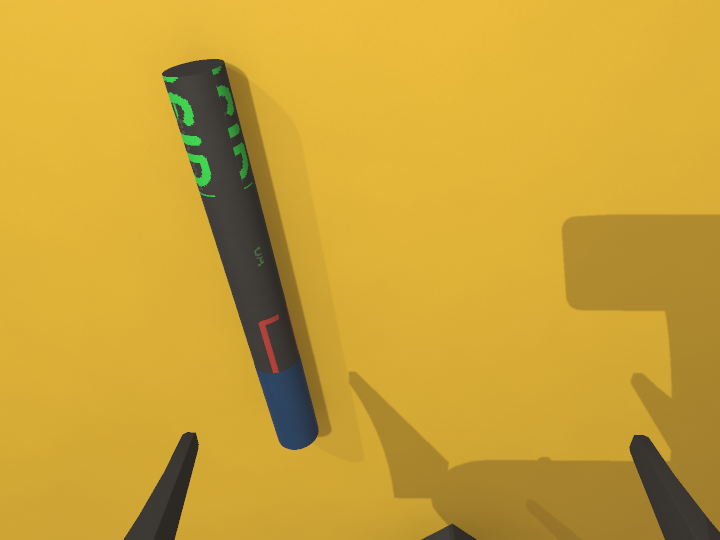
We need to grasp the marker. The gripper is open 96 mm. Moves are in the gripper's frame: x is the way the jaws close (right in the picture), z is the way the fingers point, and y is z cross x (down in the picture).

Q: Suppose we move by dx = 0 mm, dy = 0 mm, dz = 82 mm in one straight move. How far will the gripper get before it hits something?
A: About 58 mm

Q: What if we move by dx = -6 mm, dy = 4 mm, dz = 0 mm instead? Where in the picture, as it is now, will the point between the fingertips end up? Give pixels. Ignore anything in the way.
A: [386, 451]

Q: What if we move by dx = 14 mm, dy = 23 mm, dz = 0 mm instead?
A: [465, 502]

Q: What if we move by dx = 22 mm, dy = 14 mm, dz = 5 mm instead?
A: [499, 464]

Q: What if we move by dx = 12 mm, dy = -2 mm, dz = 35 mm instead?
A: [448, 332]

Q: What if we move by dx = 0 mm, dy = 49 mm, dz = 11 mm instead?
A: [402, 523]

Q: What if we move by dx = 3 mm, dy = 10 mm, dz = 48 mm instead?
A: [412, 334]

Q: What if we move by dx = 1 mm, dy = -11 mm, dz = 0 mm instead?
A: [422, 406]

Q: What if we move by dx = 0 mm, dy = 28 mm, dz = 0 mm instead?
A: [408, 514]
